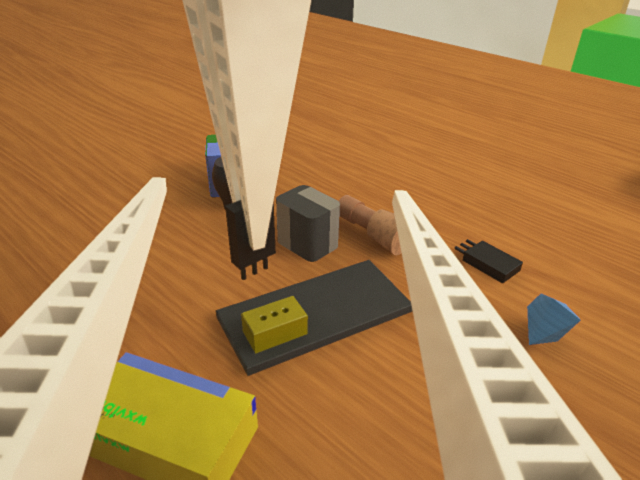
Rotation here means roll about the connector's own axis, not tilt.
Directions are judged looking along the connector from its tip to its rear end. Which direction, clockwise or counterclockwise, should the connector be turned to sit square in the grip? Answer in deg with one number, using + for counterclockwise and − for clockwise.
12

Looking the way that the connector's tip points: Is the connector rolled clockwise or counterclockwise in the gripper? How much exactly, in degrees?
12° counterclockwise

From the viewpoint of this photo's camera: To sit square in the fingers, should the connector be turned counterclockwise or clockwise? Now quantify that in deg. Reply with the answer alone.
12° clockwise

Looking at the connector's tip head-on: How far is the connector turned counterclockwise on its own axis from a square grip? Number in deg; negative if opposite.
-12
